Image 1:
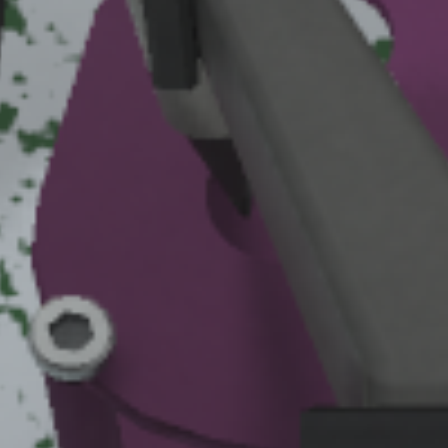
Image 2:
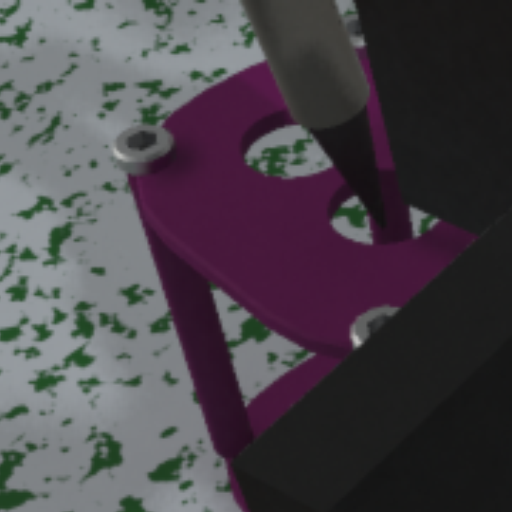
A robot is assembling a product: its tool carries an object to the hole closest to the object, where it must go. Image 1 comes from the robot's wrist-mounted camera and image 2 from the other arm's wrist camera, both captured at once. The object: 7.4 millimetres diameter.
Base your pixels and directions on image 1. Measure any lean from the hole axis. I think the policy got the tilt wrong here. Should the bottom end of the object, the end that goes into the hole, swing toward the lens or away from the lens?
away
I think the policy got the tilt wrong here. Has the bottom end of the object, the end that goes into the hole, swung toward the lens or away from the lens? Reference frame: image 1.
toward
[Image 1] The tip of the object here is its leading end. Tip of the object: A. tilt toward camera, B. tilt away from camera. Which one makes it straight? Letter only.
B
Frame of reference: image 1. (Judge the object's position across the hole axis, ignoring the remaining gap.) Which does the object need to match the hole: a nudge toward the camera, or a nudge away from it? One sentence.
It needs a nudge away from the camera.
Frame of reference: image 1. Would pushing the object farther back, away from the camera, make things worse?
No
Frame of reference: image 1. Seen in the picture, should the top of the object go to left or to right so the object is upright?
right
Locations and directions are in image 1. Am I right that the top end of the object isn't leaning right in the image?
Yes
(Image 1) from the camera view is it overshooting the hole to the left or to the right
to the left
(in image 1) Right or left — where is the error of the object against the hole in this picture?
Left
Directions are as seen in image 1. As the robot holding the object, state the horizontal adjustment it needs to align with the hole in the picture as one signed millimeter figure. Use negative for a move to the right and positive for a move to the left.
-2.7 mm
